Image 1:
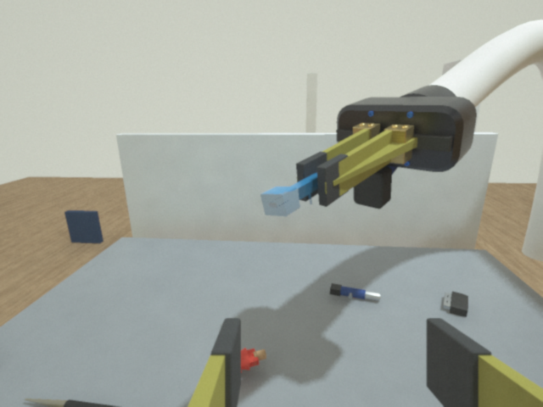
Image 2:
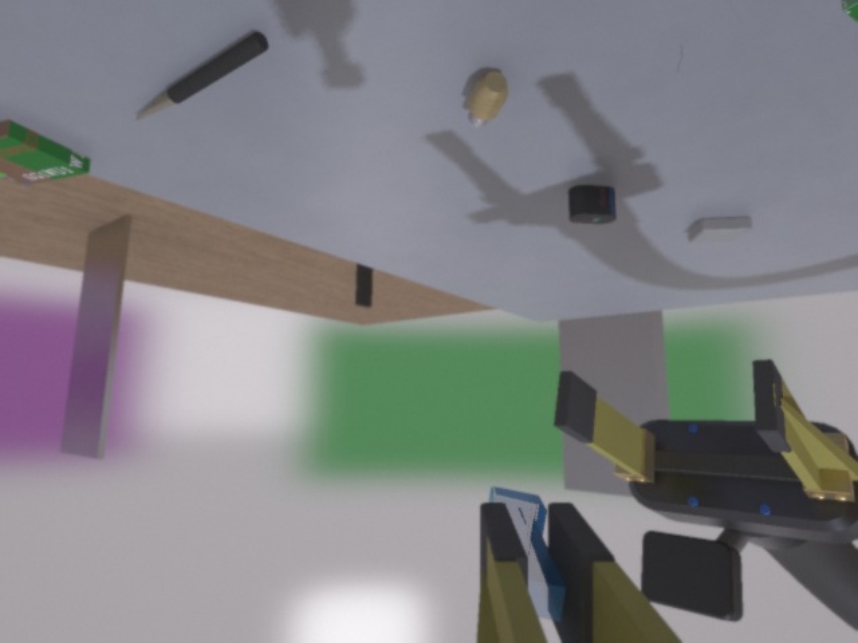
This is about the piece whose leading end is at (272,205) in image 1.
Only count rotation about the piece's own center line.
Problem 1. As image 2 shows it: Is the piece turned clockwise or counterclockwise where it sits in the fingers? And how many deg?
Clockwise, 10.1 deg

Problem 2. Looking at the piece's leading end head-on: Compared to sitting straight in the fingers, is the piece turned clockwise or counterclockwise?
Counterclockwise

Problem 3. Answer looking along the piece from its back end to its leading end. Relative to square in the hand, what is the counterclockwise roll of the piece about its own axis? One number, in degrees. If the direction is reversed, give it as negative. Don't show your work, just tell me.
-10.1

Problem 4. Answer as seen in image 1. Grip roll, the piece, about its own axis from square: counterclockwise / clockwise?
Counterclockwise
